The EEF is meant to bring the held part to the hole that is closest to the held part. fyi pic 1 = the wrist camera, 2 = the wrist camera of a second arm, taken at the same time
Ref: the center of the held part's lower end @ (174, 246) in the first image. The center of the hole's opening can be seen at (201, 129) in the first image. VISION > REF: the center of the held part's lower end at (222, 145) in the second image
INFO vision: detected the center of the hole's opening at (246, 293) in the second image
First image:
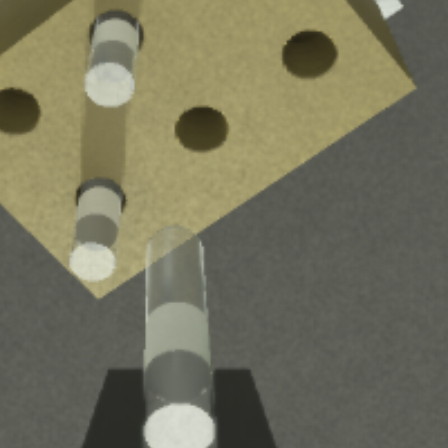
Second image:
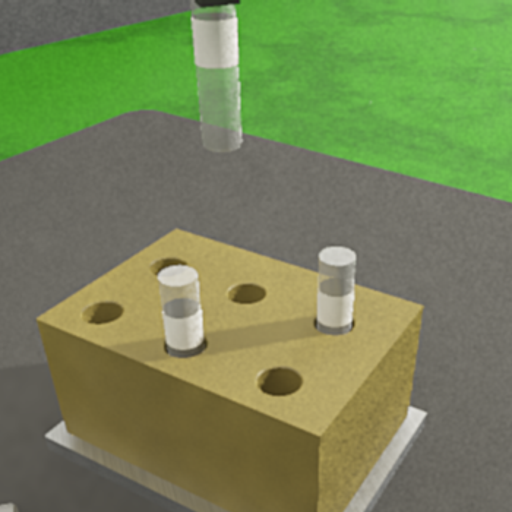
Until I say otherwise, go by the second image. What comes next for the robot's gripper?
Move the held part 4 mm to the right and 6 mm away from the viewer. Then push it straight in.
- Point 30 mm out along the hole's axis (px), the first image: (205, 227)
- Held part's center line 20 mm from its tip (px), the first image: (177, 344)
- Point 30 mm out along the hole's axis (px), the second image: (241, 184)
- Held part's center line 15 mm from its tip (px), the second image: (217, 72)
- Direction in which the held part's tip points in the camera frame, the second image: [-0.01, 0.80, 0.59]
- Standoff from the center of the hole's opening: 42 mm
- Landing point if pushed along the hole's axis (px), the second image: (232, 307)
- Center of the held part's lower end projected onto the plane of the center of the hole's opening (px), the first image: (175, 104)
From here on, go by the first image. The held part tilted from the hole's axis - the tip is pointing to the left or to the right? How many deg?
1.3 degrees left
